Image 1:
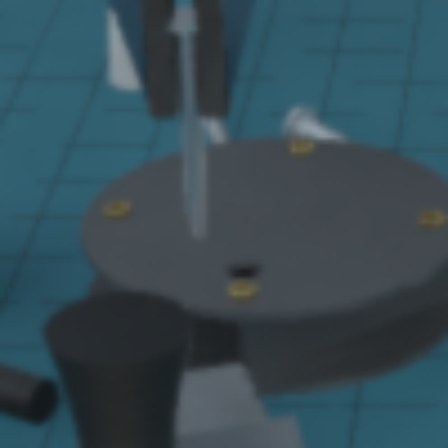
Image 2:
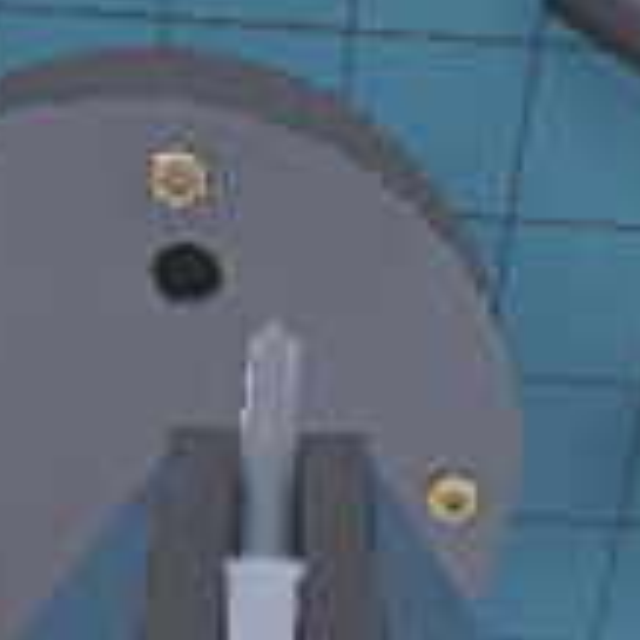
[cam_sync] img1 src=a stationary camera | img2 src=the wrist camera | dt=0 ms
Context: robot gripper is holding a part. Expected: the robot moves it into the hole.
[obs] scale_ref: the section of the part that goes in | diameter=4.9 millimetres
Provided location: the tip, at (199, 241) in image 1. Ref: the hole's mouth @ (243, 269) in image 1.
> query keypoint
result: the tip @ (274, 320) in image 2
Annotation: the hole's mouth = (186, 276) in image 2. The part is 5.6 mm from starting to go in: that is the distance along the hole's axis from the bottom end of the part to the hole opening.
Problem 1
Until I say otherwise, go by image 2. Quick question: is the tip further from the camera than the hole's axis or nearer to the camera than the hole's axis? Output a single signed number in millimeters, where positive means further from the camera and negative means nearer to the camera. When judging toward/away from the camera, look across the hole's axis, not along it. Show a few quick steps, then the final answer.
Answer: Image 2: tip at (274, 320), hole at (186, 276)
Image 1: tip at (199, 241), hole at (243, 269)
Let g be the gap along the axis, d the offset away from image 2's camera, and s the offset to the right in image 2
s ≈ 10.0 mm
In image 2 it looks 2.9 mm out along the axis: 0.41 g + 0.91 d - 0.07 s = 2.9
In image 1 it looks 6.6 mm out along the axis: 0.88 g + 0.46 d + 0.09 s = 6.6
Solving: g = 5.8 mm, d = 1.4 mm
Final answer: 1.4

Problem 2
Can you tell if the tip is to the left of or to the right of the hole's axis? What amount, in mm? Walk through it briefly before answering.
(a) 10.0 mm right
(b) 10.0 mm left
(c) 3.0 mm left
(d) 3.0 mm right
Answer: Tip at (274, 320), hole at (186, 276)
Gap along the axis ≈ 5.6 mm
Pushed straight in, it lands at (275, 298)
Its miss has a component of 91.1 px to the right
Scale that way ≈ 9.1 px/mm
Offset = 91.1 / 9.1 = 10.0 mm
Final answer: a

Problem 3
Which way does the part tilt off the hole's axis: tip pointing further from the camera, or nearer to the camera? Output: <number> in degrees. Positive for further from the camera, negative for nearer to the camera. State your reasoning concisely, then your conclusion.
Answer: If it were straight, the part would be seen about 26° from end-on
It's seen about 24° from end-on
Its back end leans 26 - 24 = 2° nearer to the camera, so its tip points further from the camera
Final answer: 2

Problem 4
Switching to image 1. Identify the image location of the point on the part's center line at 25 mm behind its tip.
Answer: (192, 140)

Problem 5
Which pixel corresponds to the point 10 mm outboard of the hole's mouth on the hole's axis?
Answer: (242, 229)

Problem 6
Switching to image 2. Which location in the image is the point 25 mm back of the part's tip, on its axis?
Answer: (270, 432)

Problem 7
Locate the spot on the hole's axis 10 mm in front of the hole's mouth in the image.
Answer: (179, 315)

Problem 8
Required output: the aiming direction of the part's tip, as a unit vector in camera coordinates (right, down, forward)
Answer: [0.02, -0.46, 0.89]

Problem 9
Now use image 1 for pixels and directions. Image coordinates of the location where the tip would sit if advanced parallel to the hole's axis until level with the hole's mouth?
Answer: (200, 264)
